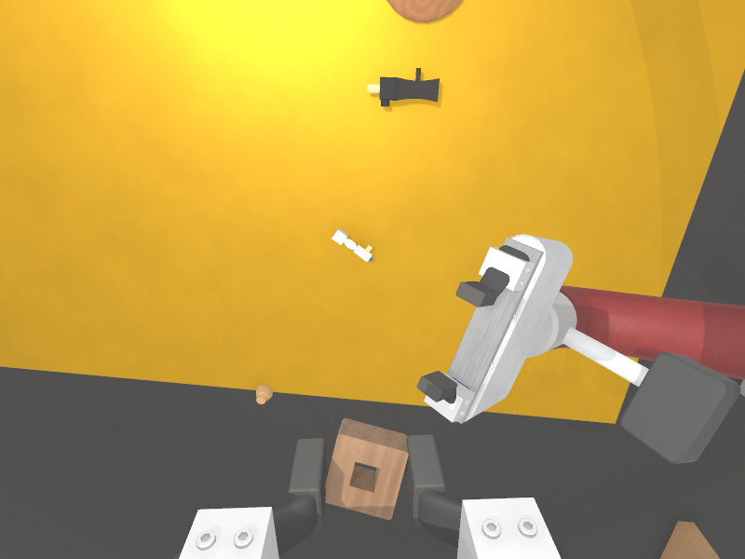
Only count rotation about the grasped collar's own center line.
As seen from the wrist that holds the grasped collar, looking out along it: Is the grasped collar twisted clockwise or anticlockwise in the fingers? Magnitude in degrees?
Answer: Clockwise, 15.3°
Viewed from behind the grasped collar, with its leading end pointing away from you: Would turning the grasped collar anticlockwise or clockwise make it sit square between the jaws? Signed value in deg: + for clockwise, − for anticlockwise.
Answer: -15.3
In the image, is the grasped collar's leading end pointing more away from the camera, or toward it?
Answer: Away
